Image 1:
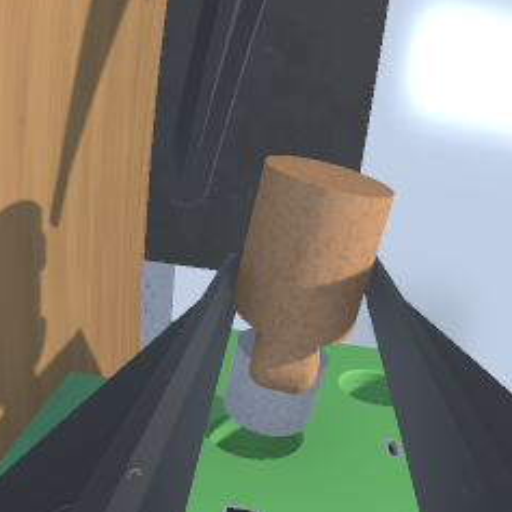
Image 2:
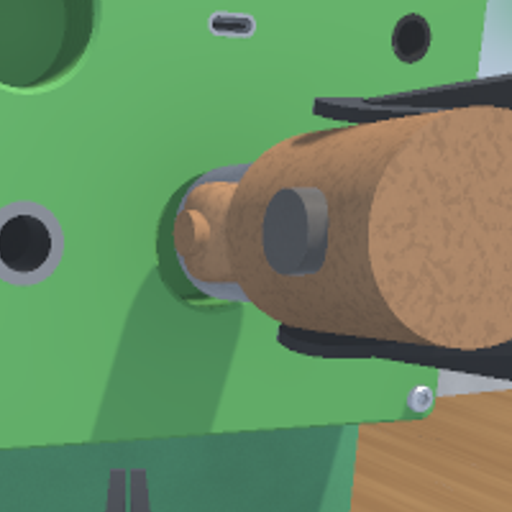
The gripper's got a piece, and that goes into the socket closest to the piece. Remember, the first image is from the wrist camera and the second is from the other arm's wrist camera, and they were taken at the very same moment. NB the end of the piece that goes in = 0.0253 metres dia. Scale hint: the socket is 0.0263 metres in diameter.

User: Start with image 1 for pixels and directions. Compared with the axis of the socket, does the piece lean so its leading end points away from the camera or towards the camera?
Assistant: away
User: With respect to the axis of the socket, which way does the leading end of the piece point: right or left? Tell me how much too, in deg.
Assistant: left, 6°
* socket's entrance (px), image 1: (254, 431)
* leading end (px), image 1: (266, 410)
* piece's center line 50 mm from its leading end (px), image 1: (310, 246)
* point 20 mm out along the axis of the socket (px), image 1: (262, 370)
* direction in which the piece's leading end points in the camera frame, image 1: [-0.25, 0.92, 0.31]
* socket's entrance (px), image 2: (218, 243)
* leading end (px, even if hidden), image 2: (229, 233)
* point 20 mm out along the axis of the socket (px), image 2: (266, 255)
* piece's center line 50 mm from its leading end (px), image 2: (393, 231)
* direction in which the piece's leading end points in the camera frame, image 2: [-0.42, -0.20, 0.88]
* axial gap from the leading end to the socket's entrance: 6.8 mm
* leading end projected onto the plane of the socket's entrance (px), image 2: (213, 230)
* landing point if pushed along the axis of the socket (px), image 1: (263, 430)
